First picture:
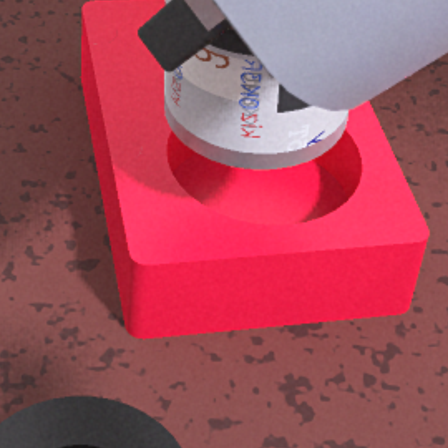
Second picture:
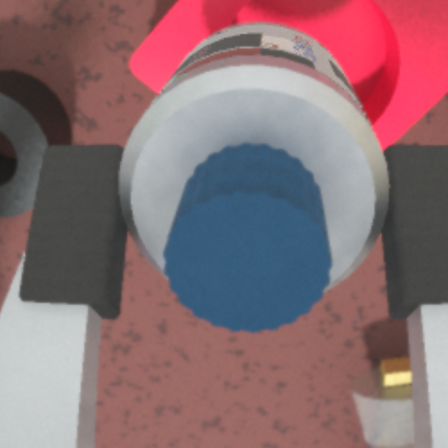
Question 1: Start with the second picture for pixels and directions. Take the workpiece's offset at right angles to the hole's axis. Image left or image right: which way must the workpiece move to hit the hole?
Image right

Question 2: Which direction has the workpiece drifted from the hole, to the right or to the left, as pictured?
It has drifted to the left.

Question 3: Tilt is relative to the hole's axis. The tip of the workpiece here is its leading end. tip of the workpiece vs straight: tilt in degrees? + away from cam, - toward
+2°

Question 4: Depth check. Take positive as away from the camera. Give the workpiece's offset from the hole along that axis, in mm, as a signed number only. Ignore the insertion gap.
+0.7

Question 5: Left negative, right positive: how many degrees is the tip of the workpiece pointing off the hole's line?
2°
